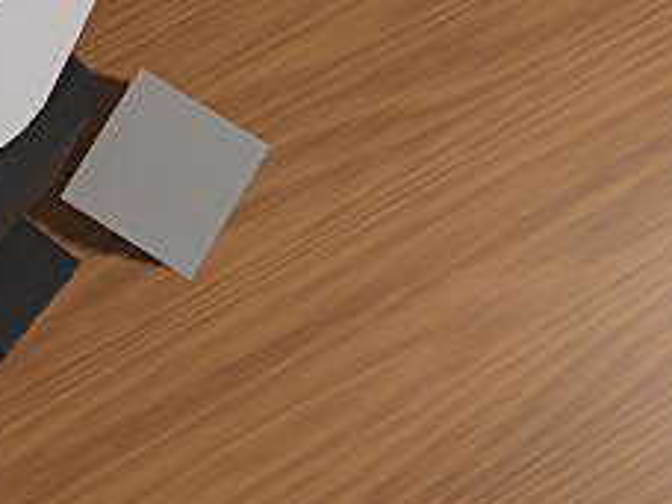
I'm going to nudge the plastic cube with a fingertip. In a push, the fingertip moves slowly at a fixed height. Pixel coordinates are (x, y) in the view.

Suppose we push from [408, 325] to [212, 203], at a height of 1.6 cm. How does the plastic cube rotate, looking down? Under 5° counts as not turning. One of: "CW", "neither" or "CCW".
neither
